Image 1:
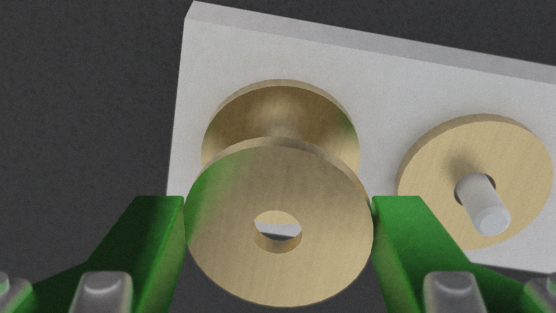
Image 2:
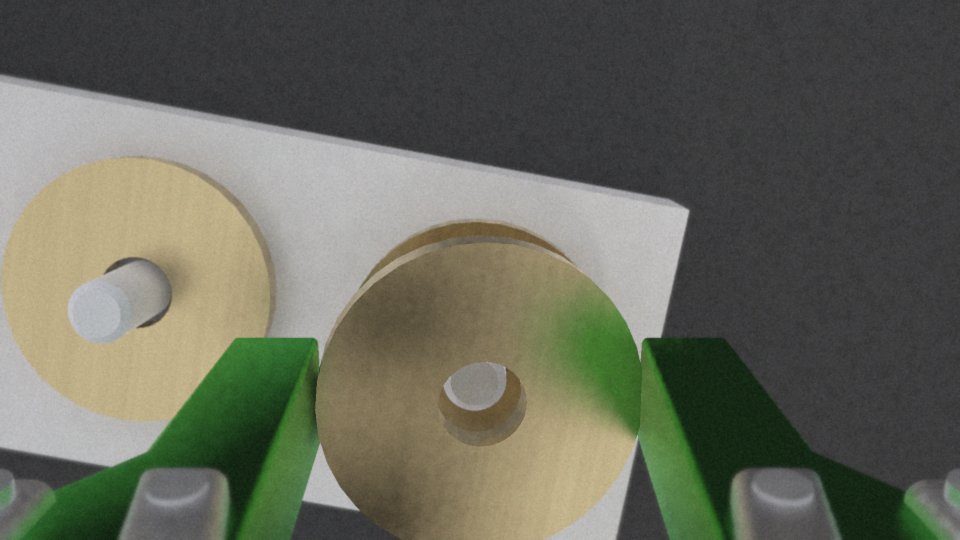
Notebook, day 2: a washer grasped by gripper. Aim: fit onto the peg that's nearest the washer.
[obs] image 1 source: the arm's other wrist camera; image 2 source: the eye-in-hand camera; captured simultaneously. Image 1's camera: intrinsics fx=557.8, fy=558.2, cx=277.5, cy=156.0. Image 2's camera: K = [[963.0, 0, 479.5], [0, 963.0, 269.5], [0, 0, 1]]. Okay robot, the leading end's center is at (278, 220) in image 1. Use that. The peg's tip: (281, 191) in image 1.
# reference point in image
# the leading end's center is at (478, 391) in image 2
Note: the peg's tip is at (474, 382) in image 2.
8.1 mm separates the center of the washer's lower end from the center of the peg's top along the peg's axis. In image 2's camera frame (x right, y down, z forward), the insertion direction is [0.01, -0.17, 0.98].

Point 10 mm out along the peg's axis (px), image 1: (281, 220)
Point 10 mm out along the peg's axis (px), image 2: (473, 407)
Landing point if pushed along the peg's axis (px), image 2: (478, 371)
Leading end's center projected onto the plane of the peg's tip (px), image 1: (278, 197)
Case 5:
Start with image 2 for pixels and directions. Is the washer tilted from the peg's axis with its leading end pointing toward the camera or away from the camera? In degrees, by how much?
Toward, 3 degrees
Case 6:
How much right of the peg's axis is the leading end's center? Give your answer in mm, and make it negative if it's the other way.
0.5
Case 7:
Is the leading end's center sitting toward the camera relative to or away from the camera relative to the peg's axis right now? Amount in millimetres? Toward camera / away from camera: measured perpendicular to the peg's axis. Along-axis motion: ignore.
Toward, 1.4 mm
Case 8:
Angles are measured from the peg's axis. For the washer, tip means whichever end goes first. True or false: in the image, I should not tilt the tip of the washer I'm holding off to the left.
True
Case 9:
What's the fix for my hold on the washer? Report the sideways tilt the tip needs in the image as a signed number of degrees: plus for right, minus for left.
7°
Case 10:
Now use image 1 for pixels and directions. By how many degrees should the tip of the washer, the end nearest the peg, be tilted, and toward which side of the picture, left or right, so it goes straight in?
7° to the left
